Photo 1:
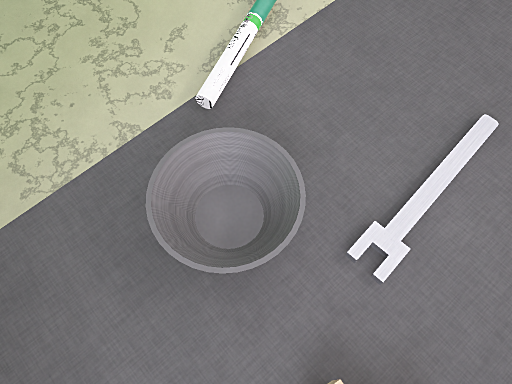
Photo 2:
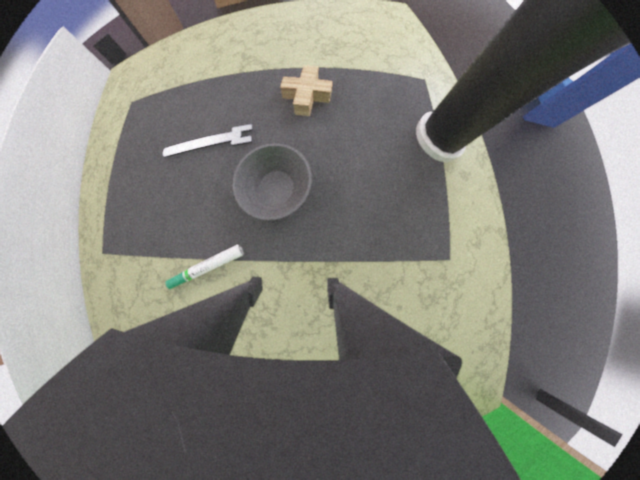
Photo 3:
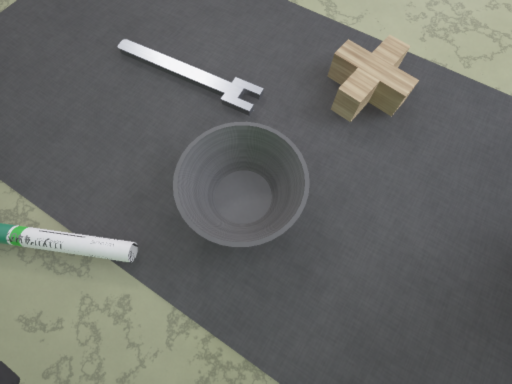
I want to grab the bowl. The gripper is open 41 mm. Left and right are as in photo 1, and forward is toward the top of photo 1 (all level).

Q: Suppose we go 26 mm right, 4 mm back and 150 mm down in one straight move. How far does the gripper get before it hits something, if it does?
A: All the way
